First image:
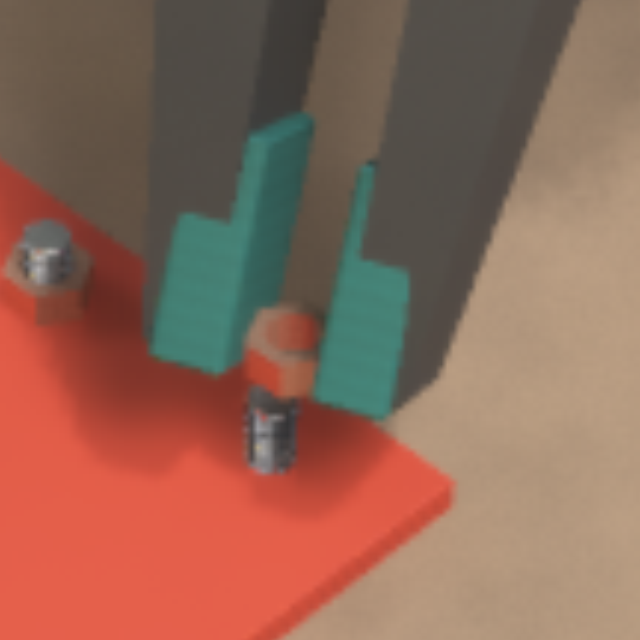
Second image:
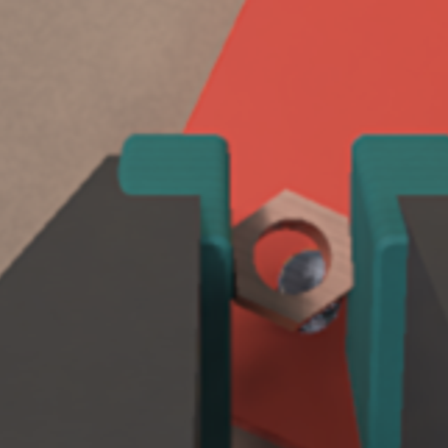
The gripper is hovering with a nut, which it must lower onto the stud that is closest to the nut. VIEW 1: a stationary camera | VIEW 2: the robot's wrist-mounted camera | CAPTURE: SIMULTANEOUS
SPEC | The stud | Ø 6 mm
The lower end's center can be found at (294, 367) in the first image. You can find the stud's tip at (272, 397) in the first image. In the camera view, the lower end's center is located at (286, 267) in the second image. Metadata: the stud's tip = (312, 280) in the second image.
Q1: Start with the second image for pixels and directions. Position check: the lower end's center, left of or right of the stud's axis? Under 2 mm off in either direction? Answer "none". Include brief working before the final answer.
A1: Lower end at (286, 267), stud at (312, 280)
Gap along the axis ≈ 5.6 mm
Pushed straight on, it lands at (284, 280)
Its miss has a component of 28.5 px left
Scale that way ≈ 11.53 px/mm
Offset = 28.5 / 11.53 = 2.5 mm
So: Left

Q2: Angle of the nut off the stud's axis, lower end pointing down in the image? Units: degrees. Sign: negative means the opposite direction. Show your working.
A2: Lower end at (286, 267)
10 mm back along its center line: (299, 244)
If it were straight, that would be at (291, 241)
The difference has a component of 3.4 px down in the image
At about 12.37 px/mm, that's 3.4 / 12.37 = 0.3 mm
Its upper end leans asin(0.3 / 10) = 2° that way, so its lower end points up in the image
So: -2
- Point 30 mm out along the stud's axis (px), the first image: (279, 195)
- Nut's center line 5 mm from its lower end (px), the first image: (293, 333)
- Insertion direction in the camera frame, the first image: [-0.02, 0.58, 0.81]
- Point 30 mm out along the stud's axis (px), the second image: (333, 197)
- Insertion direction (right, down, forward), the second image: [0.00, 0.20, 0.98]
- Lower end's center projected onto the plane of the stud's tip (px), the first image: (293, 403)
